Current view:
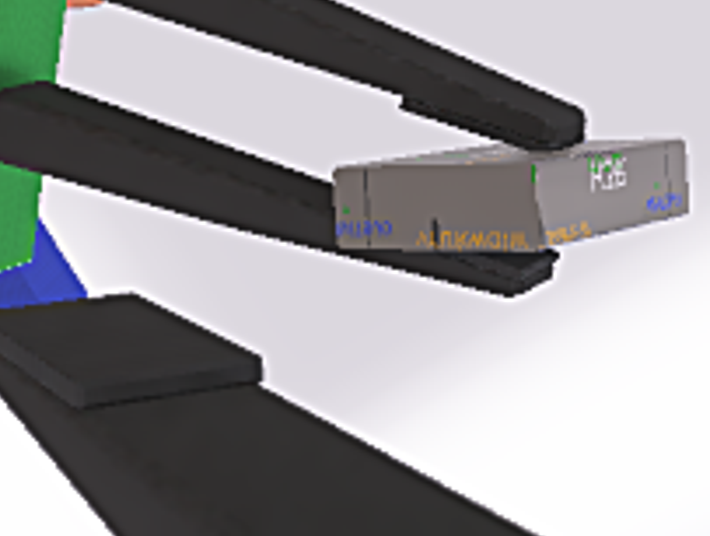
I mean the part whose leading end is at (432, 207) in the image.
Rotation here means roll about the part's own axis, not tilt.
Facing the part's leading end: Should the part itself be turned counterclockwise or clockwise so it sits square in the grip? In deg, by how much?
19.3° clockwise

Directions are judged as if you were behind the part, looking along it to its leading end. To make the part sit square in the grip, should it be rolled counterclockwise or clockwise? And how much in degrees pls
19.3° counterclockwise
